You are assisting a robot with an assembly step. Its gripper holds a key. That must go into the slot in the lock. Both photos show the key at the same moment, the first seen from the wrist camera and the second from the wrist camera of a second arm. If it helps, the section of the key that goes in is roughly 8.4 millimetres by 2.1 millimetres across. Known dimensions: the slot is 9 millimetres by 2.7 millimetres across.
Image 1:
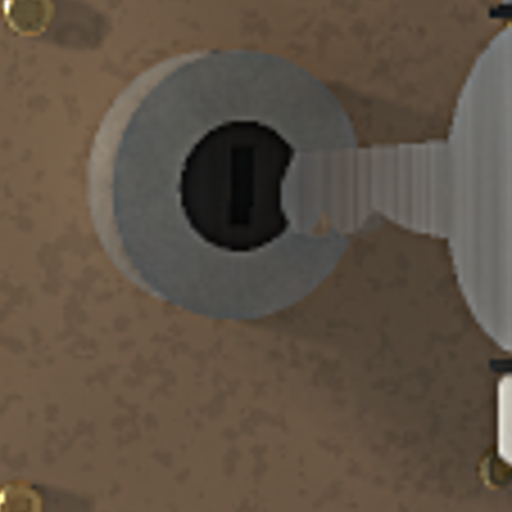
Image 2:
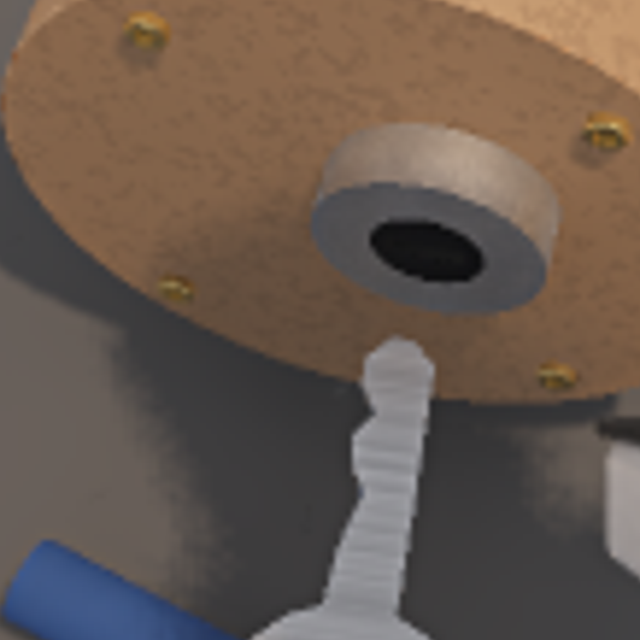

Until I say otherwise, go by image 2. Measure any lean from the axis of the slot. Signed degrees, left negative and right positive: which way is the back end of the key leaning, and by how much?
+5.3°
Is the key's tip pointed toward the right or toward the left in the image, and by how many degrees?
Toward the left, 5.3°
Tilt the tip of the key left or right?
Right
